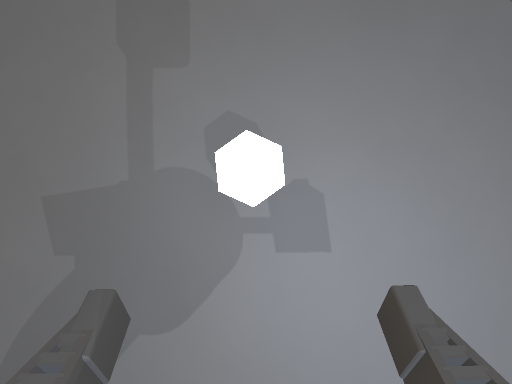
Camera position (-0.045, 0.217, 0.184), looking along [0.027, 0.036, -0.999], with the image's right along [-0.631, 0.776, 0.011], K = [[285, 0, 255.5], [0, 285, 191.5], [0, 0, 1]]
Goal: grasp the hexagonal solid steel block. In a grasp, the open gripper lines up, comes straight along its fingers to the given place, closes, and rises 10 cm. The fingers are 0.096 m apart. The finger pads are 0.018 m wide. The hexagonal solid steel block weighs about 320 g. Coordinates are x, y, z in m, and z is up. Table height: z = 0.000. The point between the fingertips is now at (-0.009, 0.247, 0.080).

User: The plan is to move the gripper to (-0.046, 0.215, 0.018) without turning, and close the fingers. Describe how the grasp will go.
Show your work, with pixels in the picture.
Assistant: Open fingertips: (168, 176) and (333, 174)
Their height above the table: 0.018 m
Way in: clear.
The fingers overlap it by 0.030 m from their tips.
Width at the pads: 0.033 m
Once gripped, the pads press on it head-on.
Weight: about 320 g
Center of mass: (250, 170)
The pads can hold that.
Answer: It's held firmly, and lifts cleanly.
